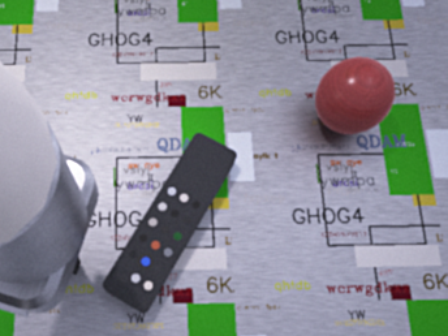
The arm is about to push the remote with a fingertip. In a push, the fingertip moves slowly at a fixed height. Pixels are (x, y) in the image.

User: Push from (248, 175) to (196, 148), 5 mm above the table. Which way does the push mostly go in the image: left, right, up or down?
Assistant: left

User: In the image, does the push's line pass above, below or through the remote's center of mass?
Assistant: Above it

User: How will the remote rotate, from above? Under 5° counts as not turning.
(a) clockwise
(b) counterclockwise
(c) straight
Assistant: b
